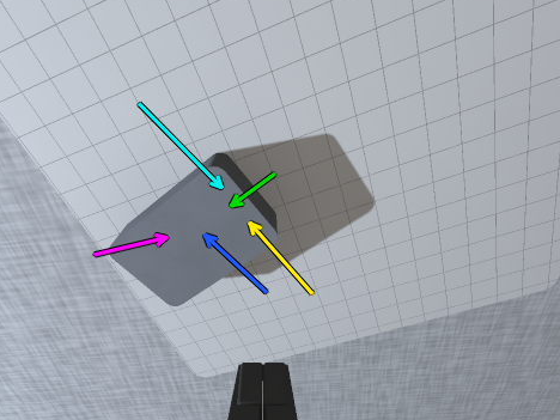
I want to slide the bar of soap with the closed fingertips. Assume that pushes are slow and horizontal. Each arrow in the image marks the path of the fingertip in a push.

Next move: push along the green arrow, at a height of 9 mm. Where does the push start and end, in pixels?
From (274, 174) to (231, 205)

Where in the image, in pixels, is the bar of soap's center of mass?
(196, 234)

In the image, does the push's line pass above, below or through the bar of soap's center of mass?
Through it

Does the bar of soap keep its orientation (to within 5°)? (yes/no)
yes
